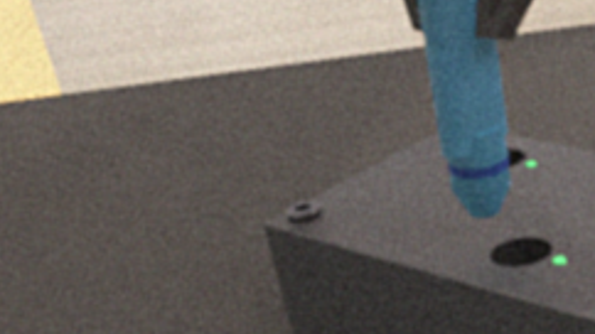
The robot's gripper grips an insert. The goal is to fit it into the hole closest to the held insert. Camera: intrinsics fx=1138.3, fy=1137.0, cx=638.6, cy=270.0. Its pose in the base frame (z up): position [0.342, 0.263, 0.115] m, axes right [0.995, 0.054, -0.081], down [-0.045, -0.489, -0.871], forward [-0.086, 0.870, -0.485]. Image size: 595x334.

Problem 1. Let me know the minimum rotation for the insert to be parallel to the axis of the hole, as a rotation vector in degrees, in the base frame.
[-1, -2, 0]

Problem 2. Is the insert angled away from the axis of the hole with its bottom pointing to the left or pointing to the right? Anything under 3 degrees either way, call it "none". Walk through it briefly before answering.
Bottom at (484, 211)
30 mm back along its center line: (461, 45)
If it were straight, that would be at (457, 44)
The difference has a component of 4.3 px to the right
At about 6.29 px/mm, that's 4.3 / 6.29 = 0.7 mm
Its back end leans asin(0.7 / 30) = 1° that way, so its bottom points to the left
=> none

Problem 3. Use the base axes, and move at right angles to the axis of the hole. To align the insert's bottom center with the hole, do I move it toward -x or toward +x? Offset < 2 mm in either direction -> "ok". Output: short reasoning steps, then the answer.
Move to the right ≈ 5.1 mm, along [0.97, 0.23, 0.00]
Move further from the camera ≈ -6.1 mm, along [-0.23, 0.97, 0.00]
x: 5.1 × 0.97 + -6.1 × -0.23 = 6.3 mm
=> +x

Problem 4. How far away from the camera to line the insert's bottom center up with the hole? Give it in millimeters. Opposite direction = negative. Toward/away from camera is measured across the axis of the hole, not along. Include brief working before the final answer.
Bottom at (484, 211), hole at (521, 251)
Gap along the axis ≈ 5.7 mm
Pushed straight in, it lands at (489, 240)
Its miss has a component of 16.0 px further from the camera
Scale that way ≈ 2.61 px/mm
Offset = 16.0 / 2.61 = 6.1 mm
=> -6.1

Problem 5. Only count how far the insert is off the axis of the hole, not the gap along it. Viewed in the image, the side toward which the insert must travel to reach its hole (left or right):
Right

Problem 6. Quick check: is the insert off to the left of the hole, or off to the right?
It's off to the left.
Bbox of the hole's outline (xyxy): [489, 237, 553, 267]
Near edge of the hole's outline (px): (524, 266)
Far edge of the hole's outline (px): (518, 237)
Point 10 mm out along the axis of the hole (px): (513, 199)
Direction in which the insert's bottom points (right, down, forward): [0.05, 0.86, 0.51]
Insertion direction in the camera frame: [0.08, 0.87, 0.48]
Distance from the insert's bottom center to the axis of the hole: 8.0 mm
